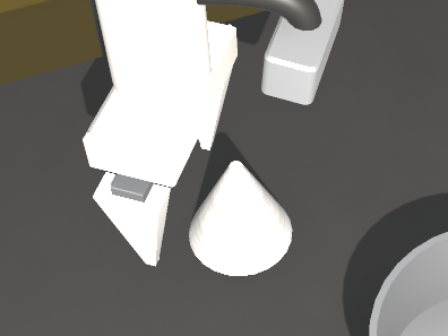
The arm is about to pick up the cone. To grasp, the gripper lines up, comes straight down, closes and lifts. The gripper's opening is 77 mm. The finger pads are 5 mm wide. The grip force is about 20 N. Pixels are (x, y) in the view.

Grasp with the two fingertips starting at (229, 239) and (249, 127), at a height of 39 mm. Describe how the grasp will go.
It's held firmly, and lifts cleanly.
